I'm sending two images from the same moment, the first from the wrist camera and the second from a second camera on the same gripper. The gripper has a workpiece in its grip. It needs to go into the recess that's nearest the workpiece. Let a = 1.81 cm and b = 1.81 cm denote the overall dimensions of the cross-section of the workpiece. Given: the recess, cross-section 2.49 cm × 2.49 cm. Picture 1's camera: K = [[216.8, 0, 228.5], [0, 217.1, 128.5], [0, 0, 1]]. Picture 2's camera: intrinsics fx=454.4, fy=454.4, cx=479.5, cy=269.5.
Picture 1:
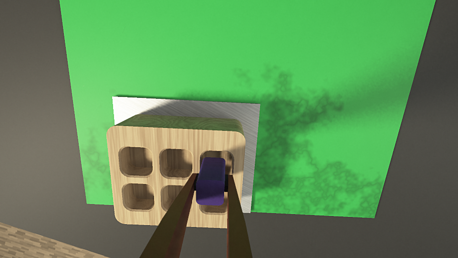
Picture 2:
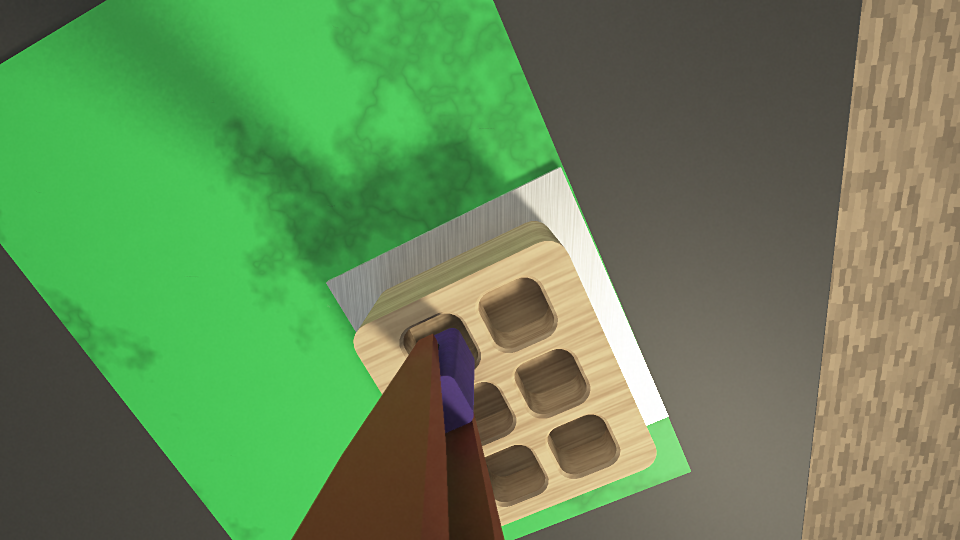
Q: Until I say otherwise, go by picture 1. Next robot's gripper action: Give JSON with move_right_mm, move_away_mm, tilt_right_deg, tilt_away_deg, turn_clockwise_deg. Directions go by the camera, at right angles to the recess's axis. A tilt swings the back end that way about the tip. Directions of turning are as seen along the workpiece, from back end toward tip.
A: {"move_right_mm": 2.1, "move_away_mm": -1.5, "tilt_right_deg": 0, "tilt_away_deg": 0, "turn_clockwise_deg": 0}
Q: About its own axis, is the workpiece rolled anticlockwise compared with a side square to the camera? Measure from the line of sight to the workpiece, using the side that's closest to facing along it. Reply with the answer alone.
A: yes
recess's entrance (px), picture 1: [216, 165]
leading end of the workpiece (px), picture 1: [213, 167]
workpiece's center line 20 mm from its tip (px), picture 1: [211, 180]
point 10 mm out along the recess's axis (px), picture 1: [216, 171]
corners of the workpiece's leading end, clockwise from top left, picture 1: [202, 156], [225, 157], [224, 178], [202, 177]
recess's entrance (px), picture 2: [440, 349]
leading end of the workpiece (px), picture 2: [445, 354]
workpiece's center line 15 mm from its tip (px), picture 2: [442, 373]
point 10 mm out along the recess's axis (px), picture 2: [438, 361]
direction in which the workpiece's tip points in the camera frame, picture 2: [0.00, -0.27, 0.96]
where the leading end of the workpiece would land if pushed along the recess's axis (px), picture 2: [446, 353]
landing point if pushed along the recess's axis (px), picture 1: [213, 167]
